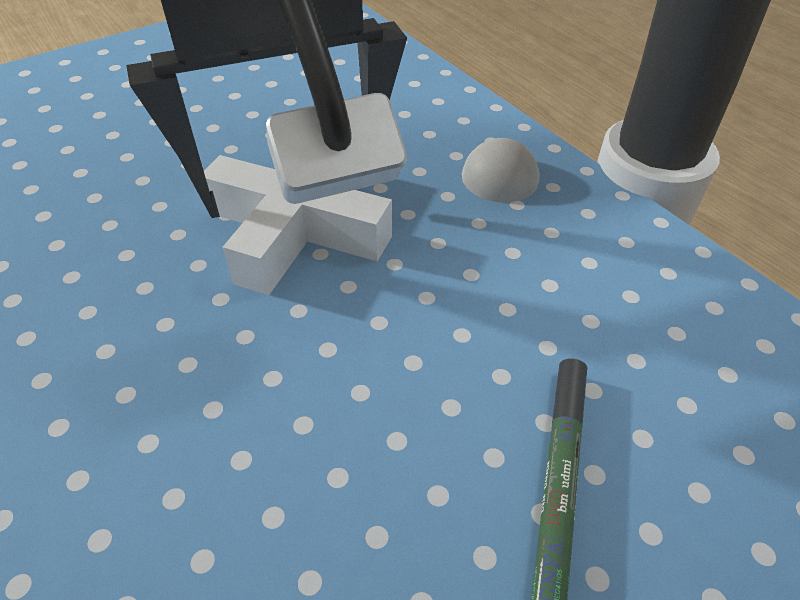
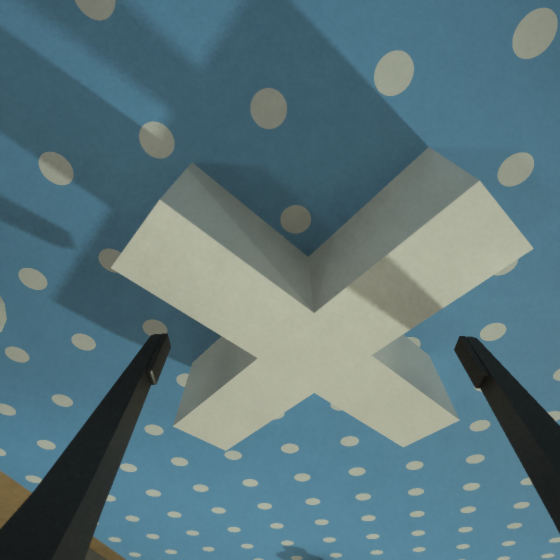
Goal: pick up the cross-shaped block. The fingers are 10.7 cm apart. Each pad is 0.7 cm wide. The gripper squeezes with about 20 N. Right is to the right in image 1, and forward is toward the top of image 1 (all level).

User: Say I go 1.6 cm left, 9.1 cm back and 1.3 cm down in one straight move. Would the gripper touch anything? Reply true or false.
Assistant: true
